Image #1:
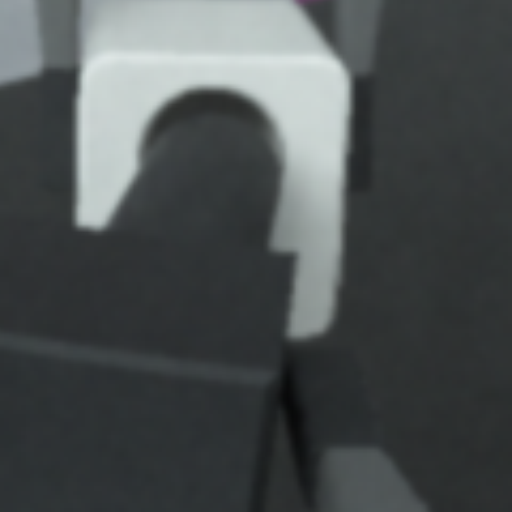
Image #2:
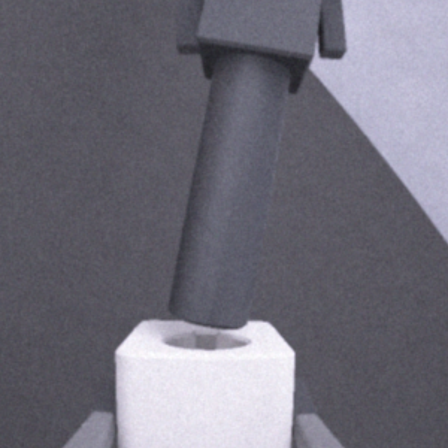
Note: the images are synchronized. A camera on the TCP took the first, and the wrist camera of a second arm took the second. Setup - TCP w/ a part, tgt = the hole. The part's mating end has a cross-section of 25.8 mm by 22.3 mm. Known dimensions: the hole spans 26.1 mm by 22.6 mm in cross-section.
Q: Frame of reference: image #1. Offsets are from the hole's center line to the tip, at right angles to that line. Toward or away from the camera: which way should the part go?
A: Toward the camera
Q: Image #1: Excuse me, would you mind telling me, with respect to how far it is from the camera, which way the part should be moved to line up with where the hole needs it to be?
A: Nearer the camera
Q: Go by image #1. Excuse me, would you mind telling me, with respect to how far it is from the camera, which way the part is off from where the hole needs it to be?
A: Too far from the camera
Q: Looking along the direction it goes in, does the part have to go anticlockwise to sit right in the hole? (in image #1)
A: Yes
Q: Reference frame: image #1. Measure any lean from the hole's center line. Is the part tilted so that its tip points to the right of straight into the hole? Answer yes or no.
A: yes
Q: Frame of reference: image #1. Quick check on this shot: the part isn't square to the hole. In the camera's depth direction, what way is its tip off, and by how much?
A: Away from the camera, 3.2°
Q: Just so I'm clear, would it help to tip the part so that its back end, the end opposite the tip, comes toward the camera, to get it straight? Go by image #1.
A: No
